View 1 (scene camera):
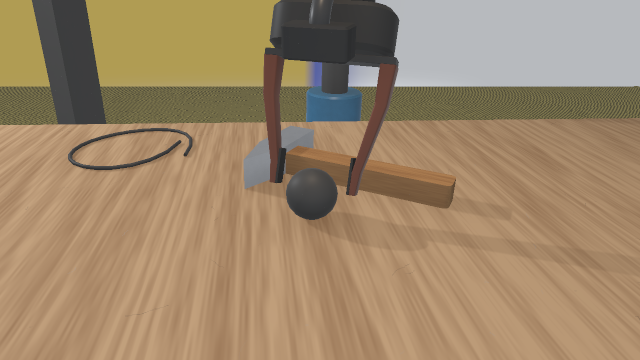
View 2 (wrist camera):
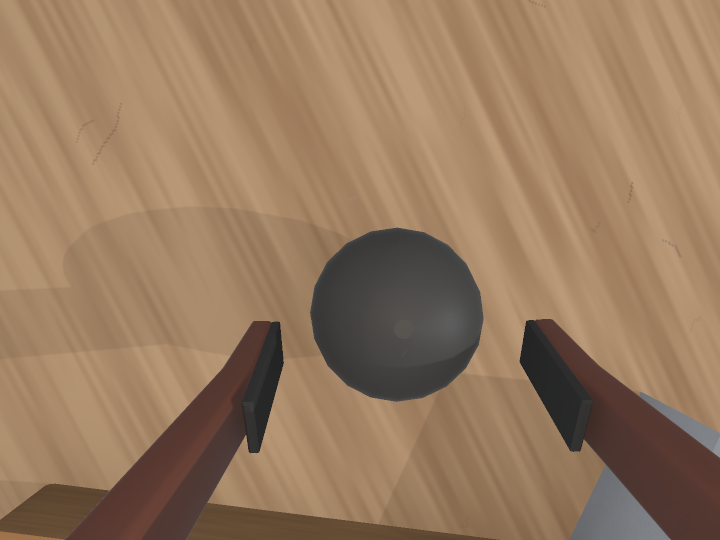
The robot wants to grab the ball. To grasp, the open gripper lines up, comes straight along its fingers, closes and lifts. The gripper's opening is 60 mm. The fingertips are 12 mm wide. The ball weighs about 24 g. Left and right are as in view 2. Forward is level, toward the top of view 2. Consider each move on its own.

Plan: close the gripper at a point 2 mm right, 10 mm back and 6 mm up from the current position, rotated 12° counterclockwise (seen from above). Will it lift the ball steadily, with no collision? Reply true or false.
false

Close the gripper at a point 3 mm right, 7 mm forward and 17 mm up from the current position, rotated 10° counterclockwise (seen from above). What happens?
It slips out as the fingers close.

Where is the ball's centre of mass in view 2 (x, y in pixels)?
[395, 312]

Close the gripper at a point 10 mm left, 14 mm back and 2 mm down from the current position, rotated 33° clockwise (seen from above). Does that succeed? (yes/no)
no

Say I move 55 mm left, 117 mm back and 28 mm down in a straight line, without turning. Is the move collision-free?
No.

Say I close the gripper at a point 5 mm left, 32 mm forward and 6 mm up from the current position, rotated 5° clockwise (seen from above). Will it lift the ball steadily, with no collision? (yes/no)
no

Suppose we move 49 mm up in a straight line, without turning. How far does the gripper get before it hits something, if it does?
All the way
